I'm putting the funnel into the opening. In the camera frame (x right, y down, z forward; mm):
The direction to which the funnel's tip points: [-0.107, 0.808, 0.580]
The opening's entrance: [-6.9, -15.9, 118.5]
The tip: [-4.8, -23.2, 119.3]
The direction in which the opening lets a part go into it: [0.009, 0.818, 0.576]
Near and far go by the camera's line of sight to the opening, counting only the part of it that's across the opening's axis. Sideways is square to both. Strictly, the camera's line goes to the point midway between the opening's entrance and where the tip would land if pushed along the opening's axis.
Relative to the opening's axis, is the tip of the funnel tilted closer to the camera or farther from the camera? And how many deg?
0.9 degrees farther
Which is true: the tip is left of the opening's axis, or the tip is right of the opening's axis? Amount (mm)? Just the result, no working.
2.4 mm right
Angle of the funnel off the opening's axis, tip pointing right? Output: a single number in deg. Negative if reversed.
-6.6
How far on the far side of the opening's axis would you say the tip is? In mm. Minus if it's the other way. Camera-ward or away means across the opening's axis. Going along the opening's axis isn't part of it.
4.7
